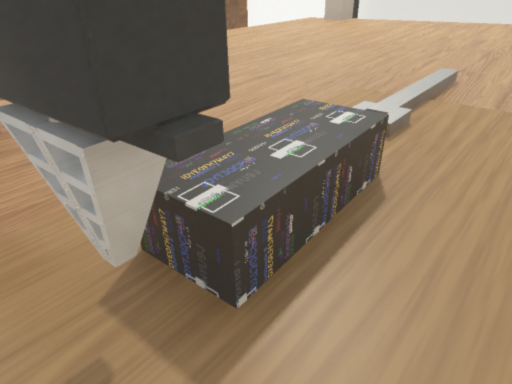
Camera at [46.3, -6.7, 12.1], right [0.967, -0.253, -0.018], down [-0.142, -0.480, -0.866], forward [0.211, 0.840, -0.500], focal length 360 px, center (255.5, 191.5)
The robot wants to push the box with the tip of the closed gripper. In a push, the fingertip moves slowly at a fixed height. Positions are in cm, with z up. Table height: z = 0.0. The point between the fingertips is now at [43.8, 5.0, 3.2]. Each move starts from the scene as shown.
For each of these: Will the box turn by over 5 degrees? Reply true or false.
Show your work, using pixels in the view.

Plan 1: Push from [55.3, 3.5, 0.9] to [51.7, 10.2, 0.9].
Center of mass: [279, 174]
Path: [395, 269] to [274, 206]
Looking along the push, its line passes 1.3 cm left of the center of mass.
Pushing on the left turns it clockwise.
Answer: true

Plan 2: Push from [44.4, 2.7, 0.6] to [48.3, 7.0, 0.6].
Center of mass: [279, 174]
Path: [147, 346] to [228, 254]
The line of the push goes through the center of mass.
That leaves almost no lever to turn it.
Answer: false

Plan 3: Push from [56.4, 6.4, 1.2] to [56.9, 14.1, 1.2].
Center of mass: [279, 174]
Path: [384, 225] to [329, 163]
Looking along the push, its line passes 4.4 cm right of the center of mass.
Pushing on the right turns it counterclockwise.
Answer: true

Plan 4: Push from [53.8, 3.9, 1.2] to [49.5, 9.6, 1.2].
Center of mass: [279, 174]
Path: [362, 266] to [239, 213]
Looking along the push, its line passes 3.4 cm left of the center of mass.
Pushing on the left turns it clockwise.
Answer: true

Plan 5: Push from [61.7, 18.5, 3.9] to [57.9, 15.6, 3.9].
Center of mass: [279, 174]
Path: [364, 101] to [336, 116]
The line of the push goes through the center of mass.
That leaves almost no lever to turn it.
Answer: false

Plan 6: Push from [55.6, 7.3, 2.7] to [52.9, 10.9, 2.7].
Center of mass: [279, 174]
Path: [364, 192] to [291, 169]
The line of the push goes through the center of mass.
That leaves almost no lever to turn it.
Answer: false
